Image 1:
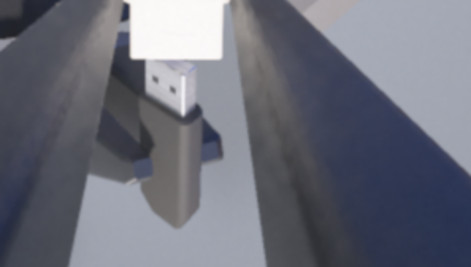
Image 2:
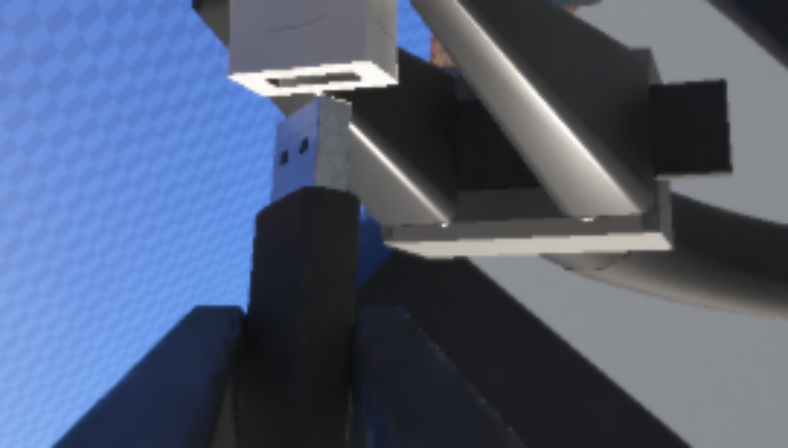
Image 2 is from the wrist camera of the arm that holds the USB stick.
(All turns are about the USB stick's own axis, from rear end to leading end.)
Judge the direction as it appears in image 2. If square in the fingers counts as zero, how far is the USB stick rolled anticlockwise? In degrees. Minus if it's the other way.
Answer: -28
